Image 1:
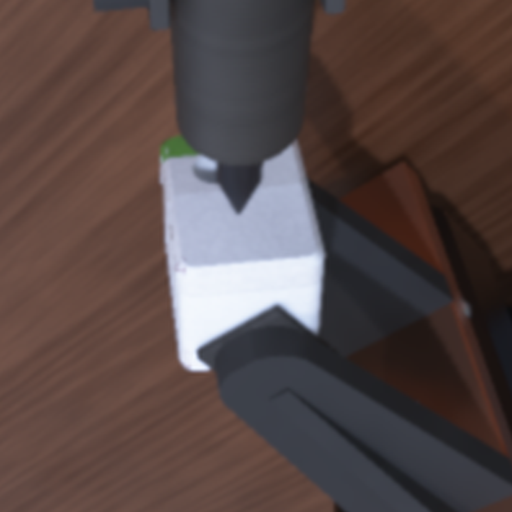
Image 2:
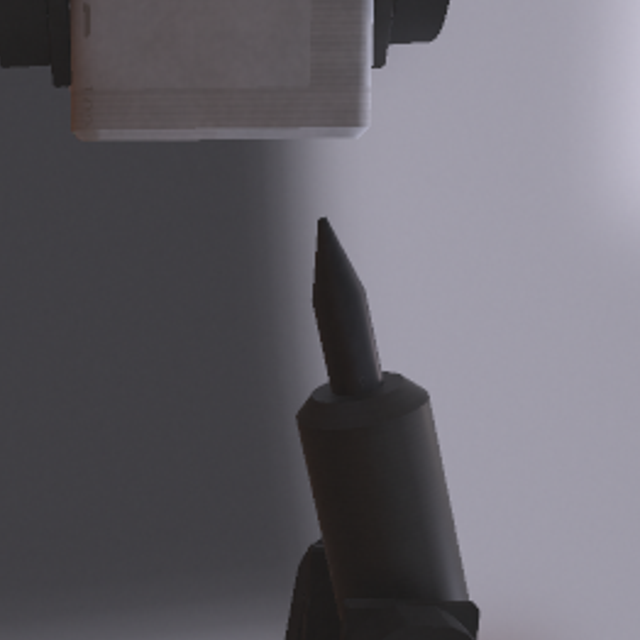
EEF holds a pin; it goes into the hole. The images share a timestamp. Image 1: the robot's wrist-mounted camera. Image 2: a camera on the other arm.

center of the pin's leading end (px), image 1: (238, 212)
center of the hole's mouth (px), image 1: (216, 168)
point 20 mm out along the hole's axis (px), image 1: (213, 44)
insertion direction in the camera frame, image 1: [0.08, 0.67, 0.74]
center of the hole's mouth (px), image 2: (154, 140)
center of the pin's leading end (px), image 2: (322, 217)
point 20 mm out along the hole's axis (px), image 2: (155, 342)
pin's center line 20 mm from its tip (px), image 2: (362, 409)
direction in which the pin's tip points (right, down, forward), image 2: [-0.24, -0.95, -0.19]
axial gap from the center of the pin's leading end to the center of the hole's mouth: 7.7 mm
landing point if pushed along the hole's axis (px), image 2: (324, 138)
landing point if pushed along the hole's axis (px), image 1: (238, 256)
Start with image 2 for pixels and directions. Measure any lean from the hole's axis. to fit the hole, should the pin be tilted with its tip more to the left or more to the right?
right
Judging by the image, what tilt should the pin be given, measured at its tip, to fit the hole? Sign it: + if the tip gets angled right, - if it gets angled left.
13°
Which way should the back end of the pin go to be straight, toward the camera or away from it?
Toward the camera, by 3°.
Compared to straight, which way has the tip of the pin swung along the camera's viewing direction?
Toward the camera
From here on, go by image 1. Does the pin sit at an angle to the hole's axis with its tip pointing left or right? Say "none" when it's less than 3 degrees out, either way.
none
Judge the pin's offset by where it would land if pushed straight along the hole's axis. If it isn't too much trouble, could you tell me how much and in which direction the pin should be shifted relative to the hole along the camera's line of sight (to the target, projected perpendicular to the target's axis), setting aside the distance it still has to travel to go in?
16.1 mm away from the camera
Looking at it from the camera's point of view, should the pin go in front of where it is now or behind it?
behind
